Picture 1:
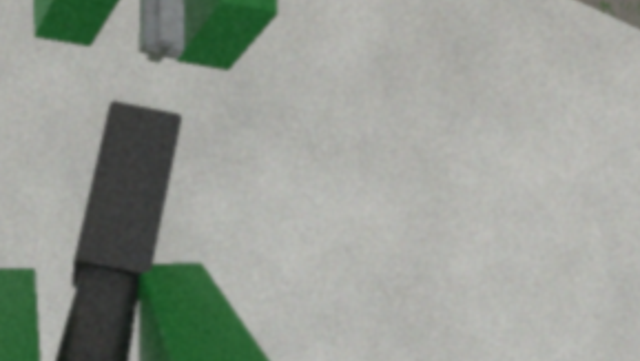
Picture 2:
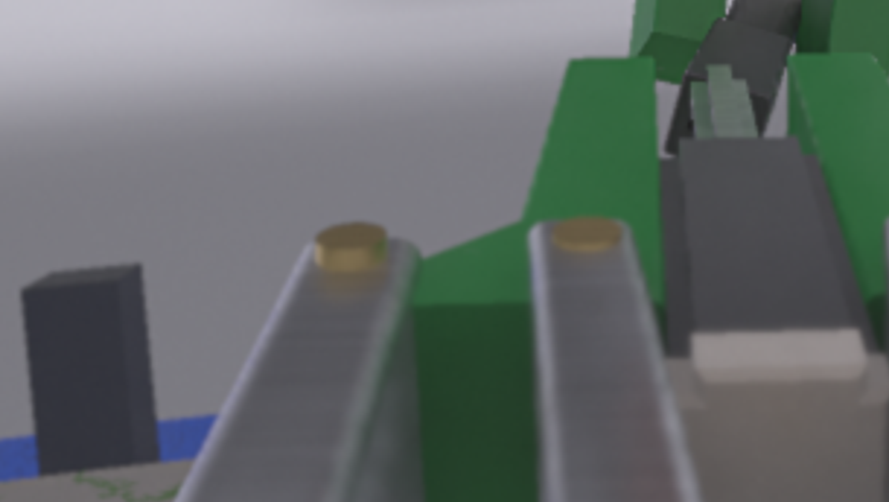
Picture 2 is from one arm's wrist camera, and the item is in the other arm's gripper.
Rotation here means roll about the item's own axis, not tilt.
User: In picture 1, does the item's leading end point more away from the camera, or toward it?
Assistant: away
